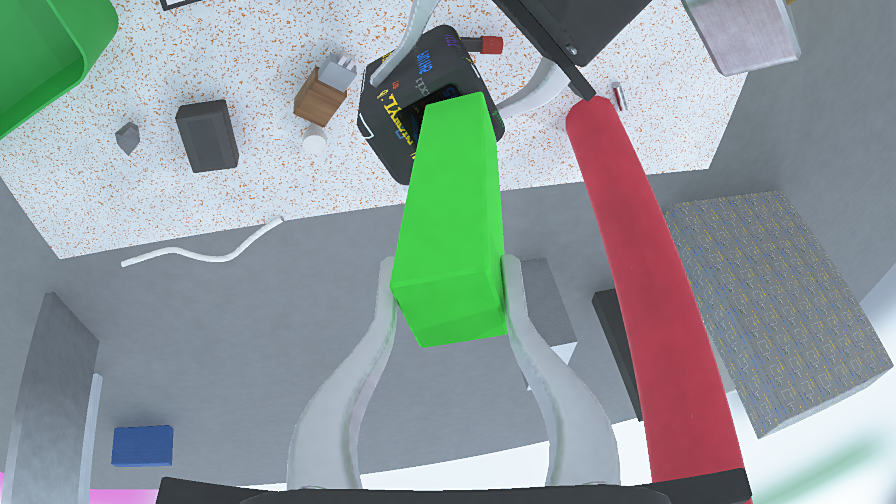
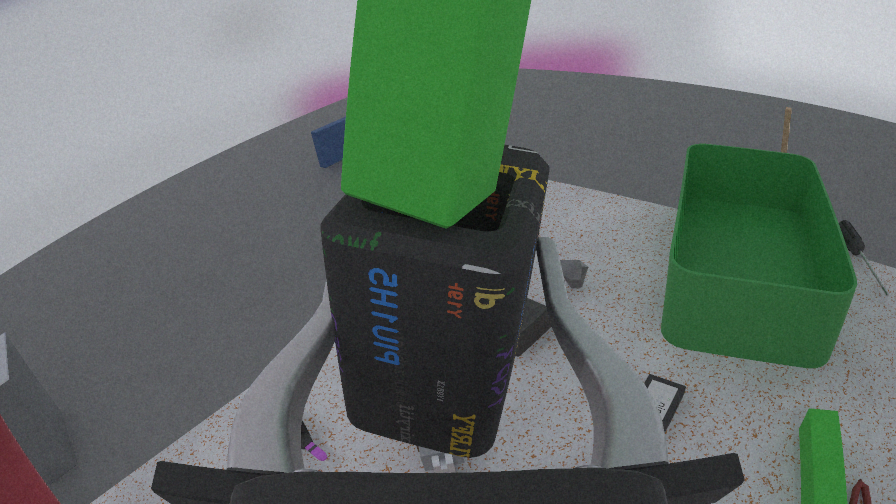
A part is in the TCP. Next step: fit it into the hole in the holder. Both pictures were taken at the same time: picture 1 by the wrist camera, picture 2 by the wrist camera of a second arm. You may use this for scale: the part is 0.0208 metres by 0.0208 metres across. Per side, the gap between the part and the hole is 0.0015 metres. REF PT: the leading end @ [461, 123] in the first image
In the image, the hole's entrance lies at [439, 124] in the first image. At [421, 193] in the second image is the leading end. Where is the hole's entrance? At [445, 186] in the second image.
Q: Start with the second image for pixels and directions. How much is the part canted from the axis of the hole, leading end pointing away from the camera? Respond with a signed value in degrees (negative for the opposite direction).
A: -6
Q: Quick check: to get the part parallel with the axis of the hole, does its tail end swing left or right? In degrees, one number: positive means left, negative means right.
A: 6
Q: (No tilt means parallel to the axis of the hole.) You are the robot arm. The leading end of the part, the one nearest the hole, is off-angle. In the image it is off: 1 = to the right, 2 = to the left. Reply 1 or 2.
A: 2
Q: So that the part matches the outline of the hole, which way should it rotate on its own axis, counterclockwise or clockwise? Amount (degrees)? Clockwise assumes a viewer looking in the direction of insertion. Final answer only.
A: Counterclockwise, 11 degrees
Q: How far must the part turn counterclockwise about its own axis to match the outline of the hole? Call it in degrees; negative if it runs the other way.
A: 11
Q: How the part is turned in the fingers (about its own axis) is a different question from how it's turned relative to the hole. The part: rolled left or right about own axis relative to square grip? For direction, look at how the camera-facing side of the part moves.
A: Right
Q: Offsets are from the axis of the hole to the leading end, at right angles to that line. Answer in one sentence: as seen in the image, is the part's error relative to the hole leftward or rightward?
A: Its error is leftward.
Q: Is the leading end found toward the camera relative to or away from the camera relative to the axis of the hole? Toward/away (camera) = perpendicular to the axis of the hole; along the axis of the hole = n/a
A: Toward
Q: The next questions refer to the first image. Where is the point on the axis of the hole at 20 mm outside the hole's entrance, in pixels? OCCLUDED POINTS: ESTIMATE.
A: [445, 150]
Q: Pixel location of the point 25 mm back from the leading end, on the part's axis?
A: [459, 156]
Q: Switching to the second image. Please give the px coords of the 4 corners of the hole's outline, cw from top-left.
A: [406, 153], [517, 170], [496, 230], [362, 206]
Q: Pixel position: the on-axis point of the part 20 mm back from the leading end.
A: [436, 80]
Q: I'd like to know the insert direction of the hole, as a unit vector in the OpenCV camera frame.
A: [-0.05, 0.81, 0.58]
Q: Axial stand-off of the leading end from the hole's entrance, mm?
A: 2 mm
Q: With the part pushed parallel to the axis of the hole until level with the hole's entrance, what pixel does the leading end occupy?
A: [420, 202]
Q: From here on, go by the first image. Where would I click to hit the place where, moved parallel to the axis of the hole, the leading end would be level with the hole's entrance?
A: [460, 121]
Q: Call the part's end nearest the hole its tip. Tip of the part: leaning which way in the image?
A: Right
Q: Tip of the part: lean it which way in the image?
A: Left
